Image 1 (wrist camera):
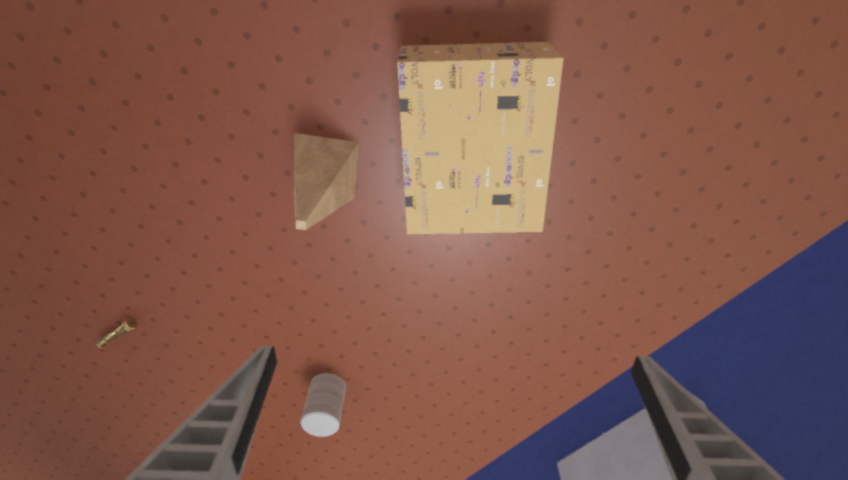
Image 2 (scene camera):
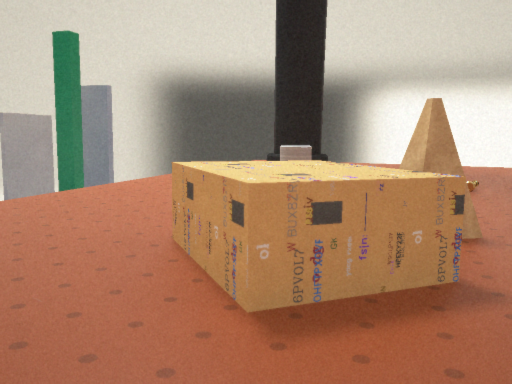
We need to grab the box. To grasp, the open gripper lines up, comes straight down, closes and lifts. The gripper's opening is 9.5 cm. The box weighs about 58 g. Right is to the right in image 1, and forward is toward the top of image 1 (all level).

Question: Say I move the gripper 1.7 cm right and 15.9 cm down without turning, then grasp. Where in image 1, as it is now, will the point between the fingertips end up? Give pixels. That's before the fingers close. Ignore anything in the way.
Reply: (474, 137)

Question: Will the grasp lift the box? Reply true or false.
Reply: true

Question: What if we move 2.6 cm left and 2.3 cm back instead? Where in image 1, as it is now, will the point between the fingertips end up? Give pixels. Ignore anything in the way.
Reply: (362, 413)

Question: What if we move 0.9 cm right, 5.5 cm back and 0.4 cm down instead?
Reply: (475, 467)
